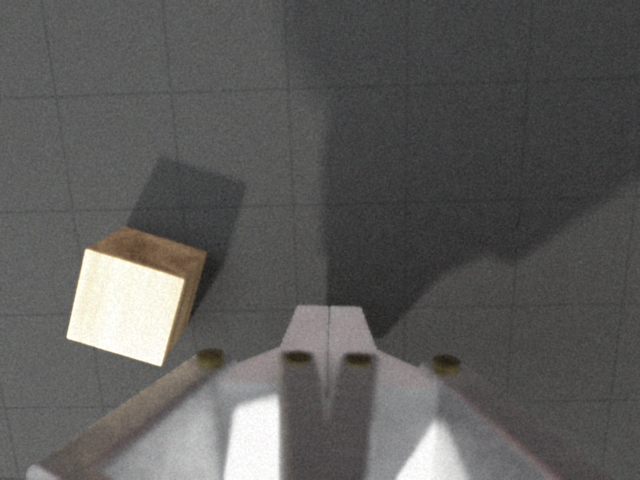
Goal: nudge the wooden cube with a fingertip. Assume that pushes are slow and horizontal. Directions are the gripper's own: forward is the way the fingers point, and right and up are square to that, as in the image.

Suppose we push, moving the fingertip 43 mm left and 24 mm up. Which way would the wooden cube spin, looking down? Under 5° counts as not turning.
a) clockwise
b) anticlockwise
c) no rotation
b

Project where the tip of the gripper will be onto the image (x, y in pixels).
(141, 252)

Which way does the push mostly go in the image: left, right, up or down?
left

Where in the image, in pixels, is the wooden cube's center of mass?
(141, 292)

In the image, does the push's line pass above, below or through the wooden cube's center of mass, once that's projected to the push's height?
Above it

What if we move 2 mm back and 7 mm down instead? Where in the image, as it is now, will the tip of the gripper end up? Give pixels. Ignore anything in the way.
(325, 382)
